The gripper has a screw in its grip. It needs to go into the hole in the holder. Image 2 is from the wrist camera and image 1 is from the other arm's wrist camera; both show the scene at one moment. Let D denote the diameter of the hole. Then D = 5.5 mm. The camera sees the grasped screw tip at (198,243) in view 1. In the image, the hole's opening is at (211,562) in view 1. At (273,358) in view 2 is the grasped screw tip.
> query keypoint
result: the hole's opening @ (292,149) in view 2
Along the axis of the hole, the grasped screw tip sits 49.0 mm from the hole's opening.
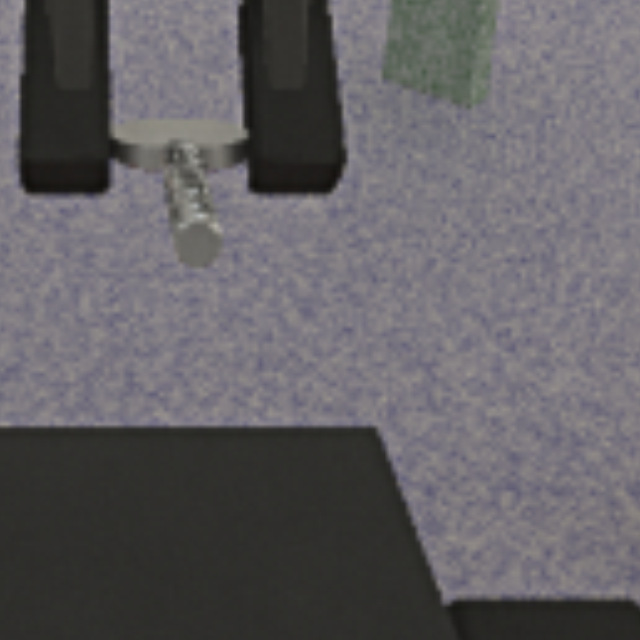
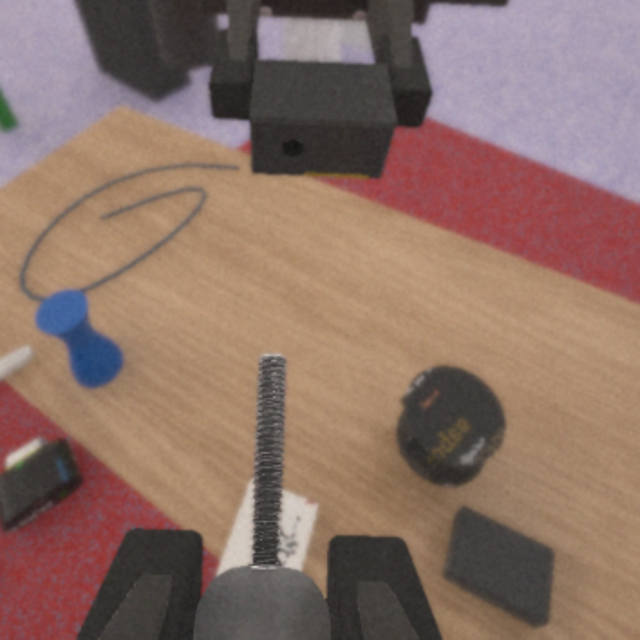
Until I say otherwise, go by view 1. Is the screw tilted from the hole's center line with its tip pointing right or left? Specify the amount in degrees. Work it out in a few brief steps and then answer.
Tip at (198,243)
30 mm back along its center line: (180,153)
If it were straight, that would be at (180,143)
The difference has a component of 1.5 px left
At about 8.32 px/mm, that's 1.5 / 8.32 = 0.2 mm
Its rear end leans asin(0.2 / 30) = 0° that way
Answer: 0°

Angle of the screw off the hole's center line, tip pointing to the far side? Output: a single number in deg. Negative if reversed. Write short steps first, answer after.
Tip at (198,243)
30 mm back along its center line: (180,153)
If it were straight, that would be at (180,143)
The difference has a component of 9.8 px to the far side
At about 8.31 px/mm, that's 9.8 / 8.31 = 1.2 mm
Its rear end leans asin(1.2 / 30) = 2° that way, so its tip points to the near side
Answer: -2
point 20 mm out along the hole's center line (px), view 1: (190,393)
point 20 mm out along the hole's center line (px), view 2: (291,219)
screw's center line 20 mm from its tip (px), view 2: (267,496)
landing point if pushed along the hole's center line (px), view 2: (281,150)
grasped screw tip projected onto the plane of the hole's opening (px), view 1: (255,567)
